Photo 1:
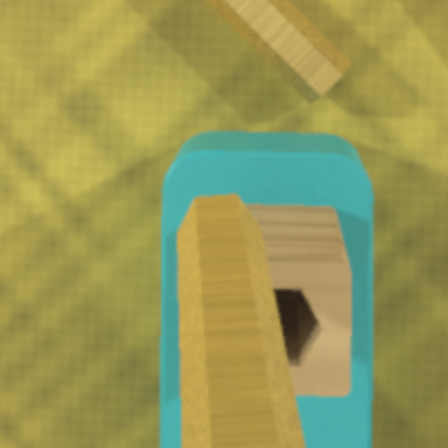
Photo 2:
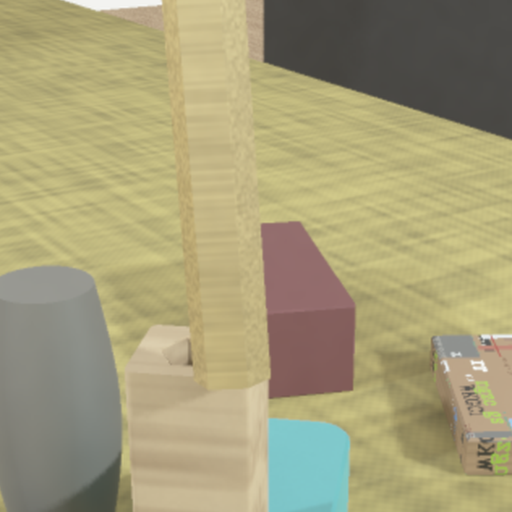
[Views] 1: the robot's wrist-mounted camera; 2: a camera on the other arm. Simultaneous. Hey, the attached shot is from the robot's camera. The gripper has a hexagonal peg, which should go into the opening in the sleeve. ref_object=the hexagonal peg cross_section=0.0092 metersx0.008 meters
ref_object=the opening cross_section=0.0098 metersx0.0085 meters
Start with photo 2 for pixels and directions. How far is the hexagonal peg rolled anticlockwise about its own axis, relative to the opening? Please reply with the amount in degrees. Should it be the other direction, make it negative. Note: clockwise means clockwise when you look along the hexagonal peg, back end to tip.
5

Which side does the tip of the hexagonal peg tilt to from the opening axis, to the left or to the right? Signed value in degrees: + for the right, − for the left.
3

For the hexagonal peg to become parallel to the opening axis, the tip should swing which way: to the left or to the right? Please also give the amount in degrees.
3° left

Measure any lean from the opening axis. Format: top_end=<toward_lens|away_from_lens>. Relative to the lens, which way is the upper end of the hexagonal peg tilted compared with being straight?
top_end=away_from_lens

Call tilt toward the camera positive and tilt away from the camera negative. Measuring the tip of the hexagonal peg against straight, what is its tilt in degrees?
+11°

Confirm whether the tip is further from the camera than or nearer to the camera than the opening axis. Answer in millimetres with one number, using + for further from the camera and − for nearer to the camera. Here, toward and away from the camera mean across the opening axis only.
-12.3

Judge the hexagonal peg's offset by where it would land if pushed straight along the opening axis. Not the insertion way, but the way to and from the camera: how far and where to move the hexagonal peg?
12.3 mm farther from the camera
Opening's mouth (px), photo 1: [278, 327]
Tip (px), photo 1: [218, 229]
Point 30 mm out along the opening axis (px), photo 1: [278, 424]
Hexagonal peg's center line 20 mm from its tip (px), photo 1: [227, 307]
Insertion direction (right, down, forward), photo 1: [0.10, 0.02, 0.99]
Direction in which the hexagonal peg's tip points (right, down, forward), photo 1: [0.01, -0.15, 0.99]
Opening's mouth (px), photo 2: [198, 351]
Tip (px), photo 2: [232, 379]
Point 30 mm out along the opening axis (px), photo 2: [191, 123]
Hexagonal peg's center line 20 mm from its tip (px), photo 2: [219, 213]
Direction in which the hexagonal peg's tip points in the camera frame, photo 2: [0.05, 0.97, 0.25]
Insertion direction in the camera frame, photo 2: [-0.02, 0.91, 0.42]
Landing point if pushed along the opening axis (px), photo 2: [232, 393]
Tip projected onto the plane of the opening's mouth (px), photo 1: [219, 226]

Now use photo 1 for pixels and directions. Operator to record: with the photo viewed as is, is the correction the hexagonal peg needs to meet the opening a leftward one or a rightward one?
Rightward

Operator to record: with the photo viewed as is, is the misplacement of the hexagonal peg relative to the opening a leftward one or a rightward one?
Leftward
